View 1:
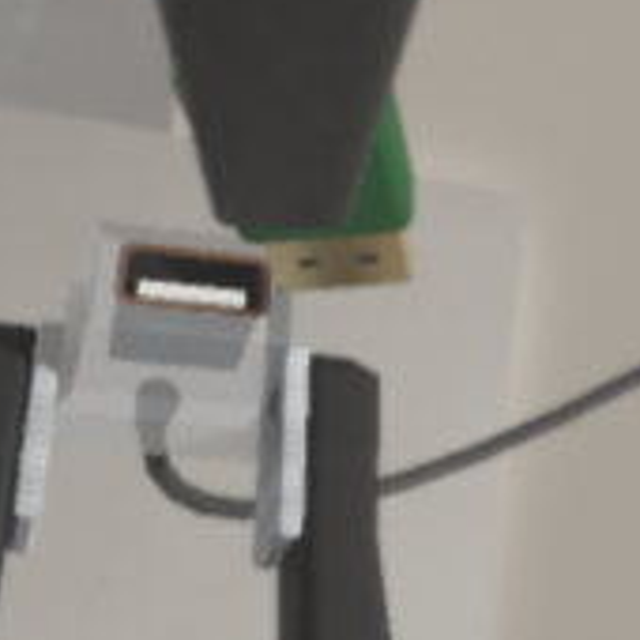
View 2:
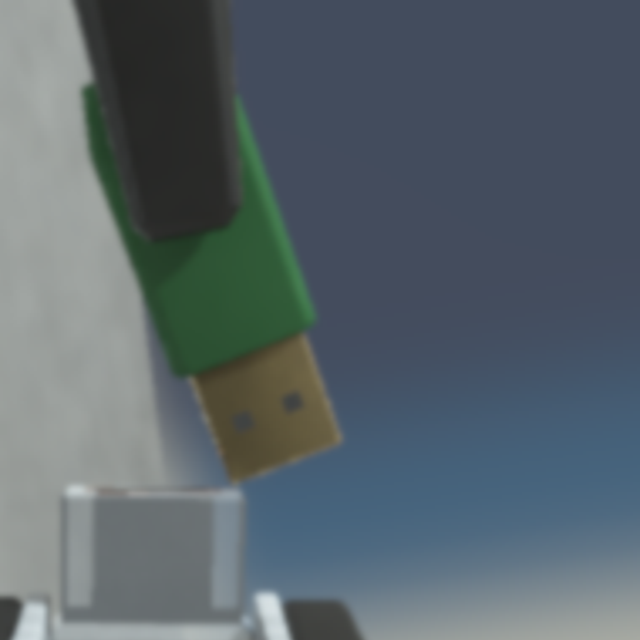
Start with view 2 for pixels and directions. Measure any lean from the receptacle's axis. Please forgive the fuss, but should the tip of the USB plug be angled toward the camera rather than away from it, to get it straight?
Yes

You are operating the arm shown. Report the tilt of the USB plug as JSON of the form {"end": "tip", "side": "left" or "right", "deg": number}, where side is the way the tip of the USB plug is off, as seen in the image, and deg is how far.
{"end": "tip", "side": "right", "deg": 22}

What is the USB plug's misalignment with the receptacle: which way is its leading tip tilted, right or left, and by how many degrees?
Right, 22 degrees

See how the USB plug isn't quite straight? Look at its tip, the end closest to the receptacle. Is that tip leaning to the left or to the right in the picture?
Right

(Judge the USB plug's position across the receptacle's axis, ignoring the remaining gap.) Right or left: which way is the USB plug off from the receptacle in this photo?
It's off to the right.

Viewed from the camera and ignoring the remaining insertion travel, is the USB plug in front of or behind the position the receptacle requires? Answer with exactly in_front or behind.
behind

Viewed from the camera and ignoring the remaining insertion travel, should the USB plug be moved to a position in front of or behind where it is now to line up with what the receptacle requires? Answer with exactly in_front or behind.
in_front
